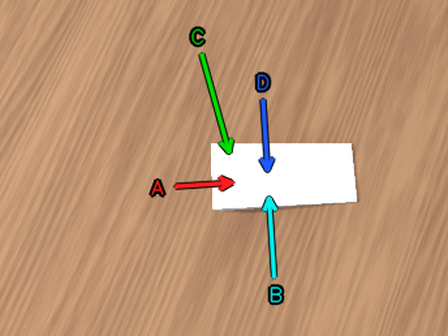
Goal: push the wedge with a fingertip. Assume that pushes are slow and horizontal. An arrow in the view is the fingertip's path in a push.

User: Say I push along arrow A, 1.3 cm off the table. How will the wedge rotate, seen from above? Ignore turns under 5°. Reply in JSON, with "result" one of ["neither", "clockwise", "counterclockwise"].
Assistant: {"result": "neither"}
